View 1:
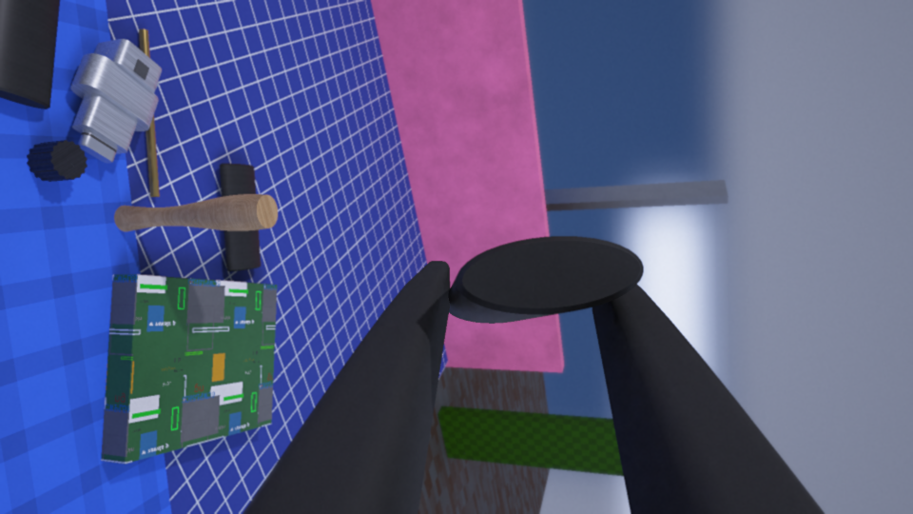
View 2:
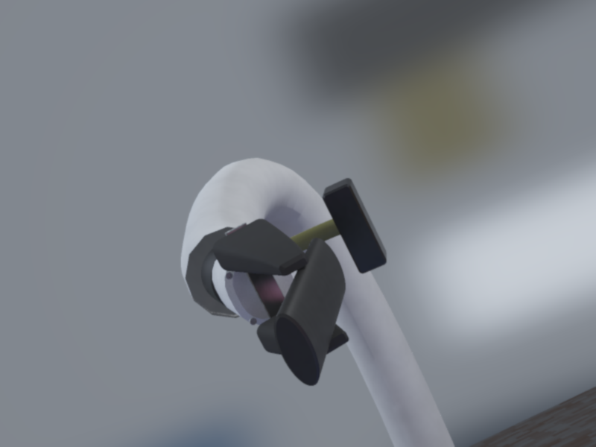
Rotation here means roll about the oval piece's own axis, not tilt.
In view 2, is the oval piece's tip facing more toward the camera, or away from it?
Toward

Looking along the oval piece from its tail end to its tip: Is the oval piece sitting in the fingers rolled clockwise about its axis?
No

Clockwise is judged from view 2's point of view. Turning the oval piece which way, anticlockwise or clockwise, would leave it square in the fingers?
Anticlockwise

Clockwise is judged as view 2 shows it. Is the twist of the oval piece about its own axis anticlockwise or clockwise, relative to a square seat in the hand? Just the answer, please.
Clockwise
